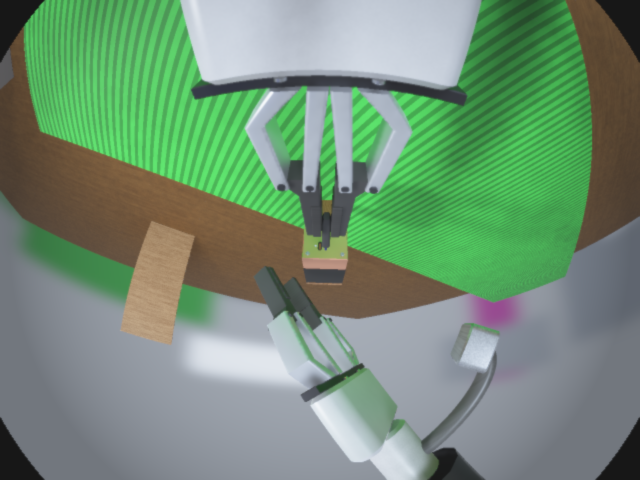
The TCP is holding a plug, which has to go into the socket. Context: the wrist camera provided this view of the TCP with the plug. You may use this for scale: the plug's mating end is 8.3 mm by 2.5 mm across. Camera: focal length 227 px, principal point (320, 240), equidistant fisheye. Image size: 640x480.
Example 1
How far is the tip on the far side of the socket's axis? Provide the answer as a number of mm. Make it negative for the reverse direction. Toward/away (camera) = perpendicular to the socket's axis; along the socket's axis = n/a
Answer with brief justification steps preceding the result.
Tip at (325, 246), socket at (319, 245)
Gap along the axis ≈ 24.7 mm
Pushed straight in, it lands at (325, 257)
Its miss has a component of 11.7 px towards the camera
Scale that way ≈ 0.93 px/mm
Offset = 11.7 / 0.93 = 12.6 mm
Answer: -12.6
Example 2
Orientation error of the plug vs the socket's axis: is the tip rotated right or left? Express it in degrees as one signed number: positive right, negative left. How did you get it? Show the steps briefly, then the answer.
Tip at (325, 246)
30 mm back along its center line: (326, 228)
If it were straight, that would be at (326, 228)
The difference has a component of 0.0 px right
At about 1.33 px/mm, that's 0.0 / 1.33 = 0.0 mm
Its back end leans asin(0.0 / 30) = 0° that way
Answer: 0
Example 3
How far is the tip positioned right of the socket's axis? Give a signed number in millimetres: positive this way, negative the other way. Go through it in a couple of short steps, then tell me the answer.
Tip at (325, 246), socket at (319, 245)
Gap along the axis ≈ 24.7 mm
Pushed straight in, it lands at (325, 257)
Its miss has a component of 5.5 px right
Scale that way ≈ 1.02 px/mm
Offset = 5.5 / 1.02 = 5.4 mm
Answer: 5.4
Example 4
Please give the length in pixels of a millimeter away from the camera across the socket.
0.9
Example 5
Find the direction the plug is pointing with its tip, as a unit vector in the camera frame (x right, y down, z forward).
[0.01, 0.47, 0.88]
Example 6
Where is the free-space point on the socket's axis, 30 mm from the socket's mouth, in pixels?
(319, 230)
